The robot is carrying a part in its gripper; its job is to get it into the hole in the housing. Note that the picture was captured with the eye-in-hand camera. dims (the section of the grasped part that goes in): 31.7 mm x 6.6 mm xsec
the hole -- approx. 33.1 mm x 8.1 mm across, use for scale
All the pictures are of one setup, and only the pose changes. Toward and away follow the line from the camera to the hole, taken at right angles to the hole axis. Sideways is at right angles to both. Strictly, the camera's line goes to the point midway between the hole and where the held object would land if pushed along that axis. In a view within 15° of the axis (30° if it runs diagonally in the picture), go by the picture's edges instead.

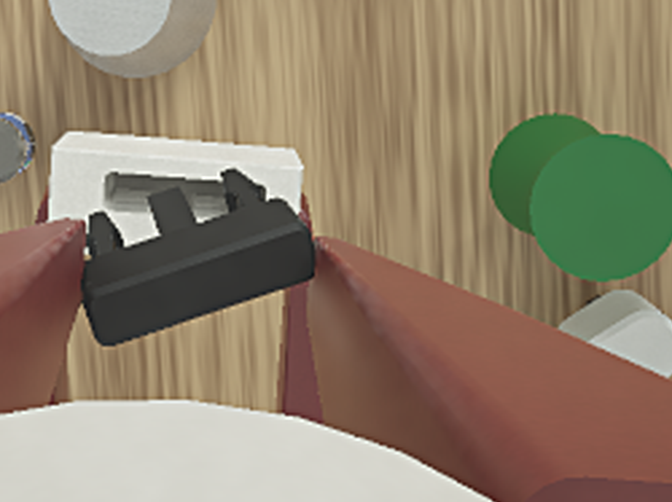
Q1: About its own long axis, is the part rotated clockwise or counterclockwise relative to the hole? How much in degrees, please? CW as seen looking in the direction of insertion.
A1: 21.4° counterclockwise
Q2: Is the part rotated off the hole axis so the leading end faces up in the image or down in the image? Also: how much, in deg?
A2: 5.8° up
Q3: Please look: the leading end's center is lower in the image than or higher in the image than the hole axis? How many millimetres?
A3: 2.3 mm higher

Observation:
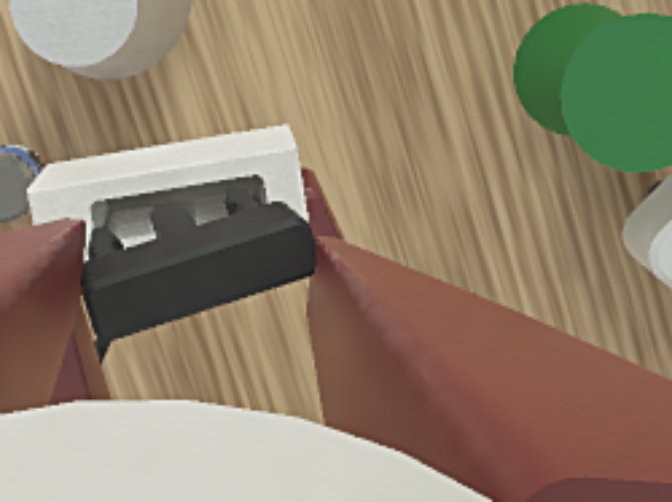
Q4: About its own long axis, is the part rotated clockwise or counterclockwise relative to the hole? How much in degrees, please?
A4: 6.4° counterclockwise
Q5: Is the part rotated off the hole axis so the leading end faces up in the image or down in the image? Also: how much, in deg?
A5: 1.2° down
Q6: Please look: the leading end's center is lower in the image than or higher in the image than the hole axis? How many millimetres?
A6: 1.9 mm lower

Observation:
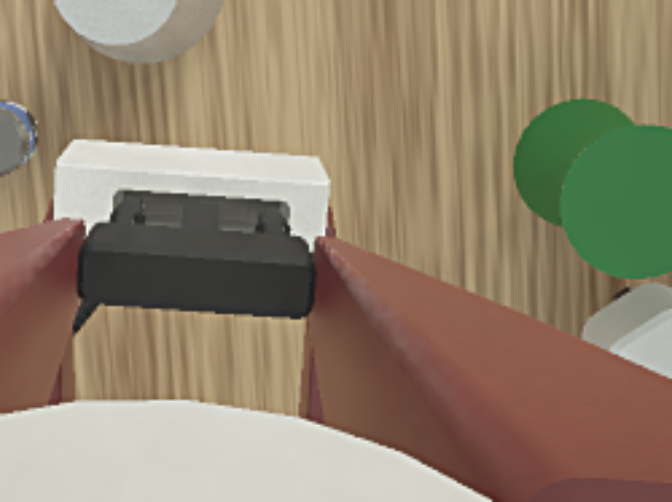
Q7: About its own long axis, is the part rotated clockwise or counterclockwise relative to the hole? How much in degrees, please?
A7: 0.0°
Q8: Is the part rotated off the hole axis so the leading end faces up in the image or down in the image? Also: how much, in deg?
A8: 0.0°
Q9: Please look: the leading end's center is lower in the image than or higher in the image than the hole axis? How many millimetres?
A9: 0.0 mm

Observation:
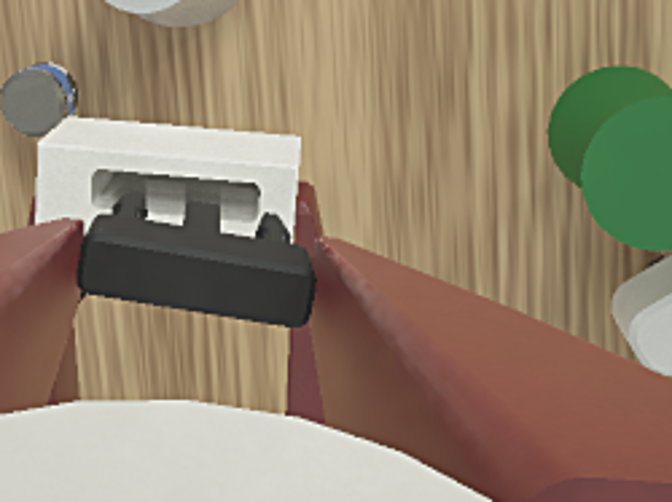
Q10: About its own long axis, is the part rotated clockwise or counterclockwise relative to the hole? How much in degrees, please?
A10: 5.4° clockwise
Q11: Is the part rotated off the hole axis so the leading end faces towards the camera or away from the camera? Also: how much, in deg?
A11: 4.4° away

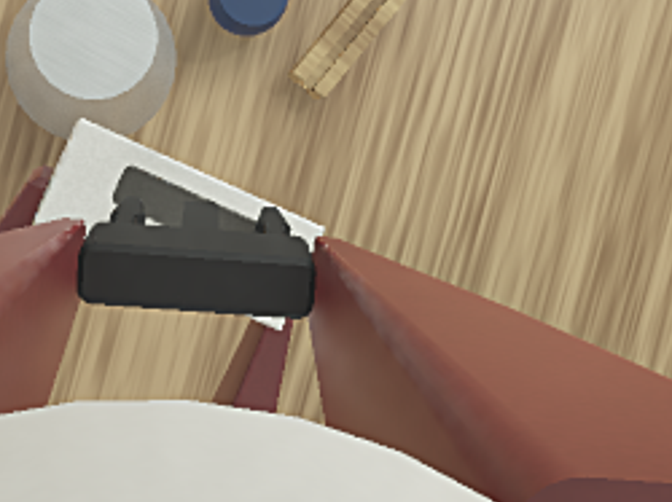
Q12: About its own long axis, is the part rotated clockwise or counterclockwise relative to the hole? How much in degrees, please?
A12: 20.7° counterclockwise
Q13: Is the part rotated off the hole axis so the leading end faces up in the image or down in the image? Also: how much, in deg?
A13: 9.0° up
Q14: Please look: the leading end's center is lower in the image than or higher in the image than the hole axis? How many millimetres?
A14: 0.0 mm

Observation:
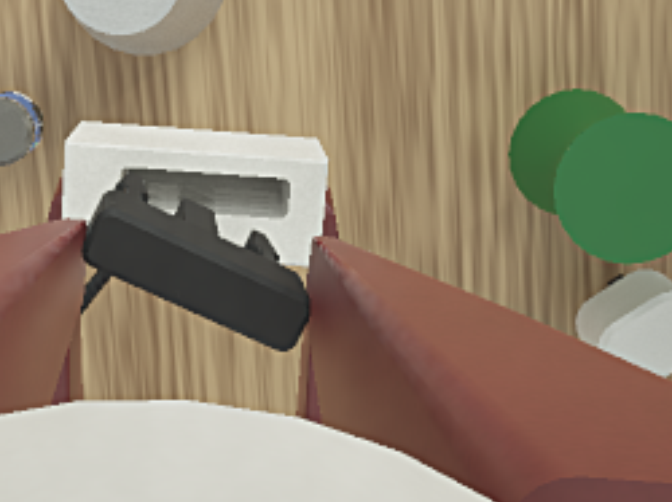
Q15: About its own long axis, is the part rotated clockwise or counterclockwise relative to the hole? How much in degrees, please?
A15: 21.7° clockwise
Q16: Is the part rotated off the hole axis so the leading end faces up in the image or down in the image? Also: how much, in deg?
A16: 0.1° up
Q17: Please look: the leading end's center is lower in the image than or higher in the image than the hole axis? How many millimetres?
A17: 2.4 mm lower

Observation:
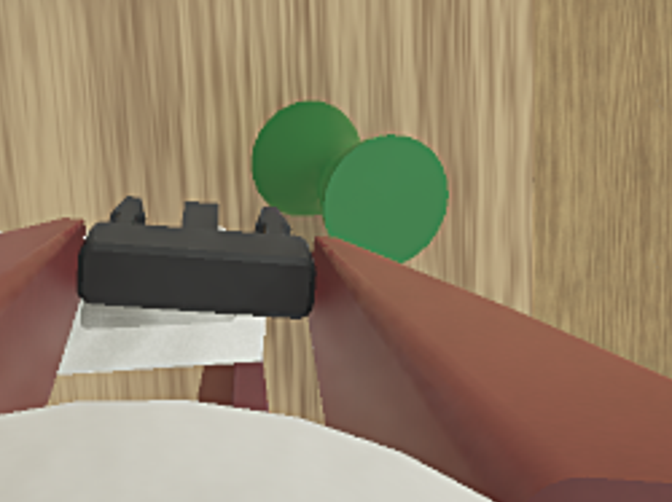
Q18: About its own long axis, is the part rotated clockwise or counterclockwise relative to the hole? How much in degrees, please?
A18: 0.0°
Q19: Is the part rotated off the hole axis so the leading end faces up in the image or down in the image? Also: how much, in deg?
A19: 3.7° down
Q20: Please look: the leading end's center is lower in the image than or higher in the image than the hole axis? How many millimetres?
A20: 22.3 mm higher

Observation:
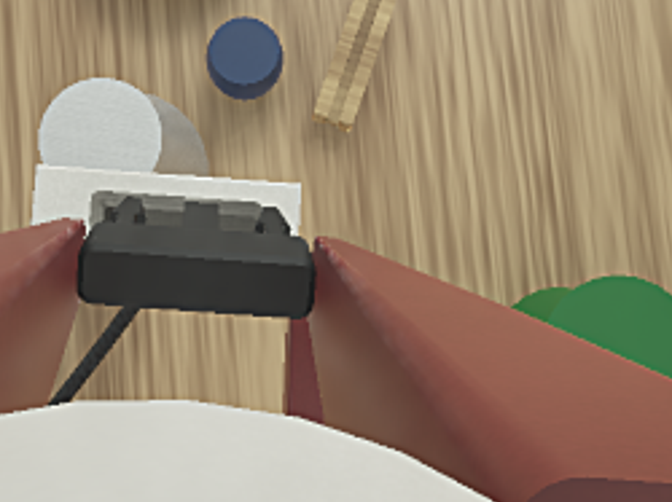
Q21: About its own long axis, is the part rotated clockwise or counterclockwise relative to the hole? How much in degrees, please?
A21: 0.0°
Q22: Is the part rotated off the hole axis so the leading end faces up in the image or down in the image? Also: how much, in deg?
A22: 18.2° up
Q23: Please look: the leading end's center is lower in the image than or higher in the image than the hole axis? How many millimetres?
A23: 1.2 mm lower
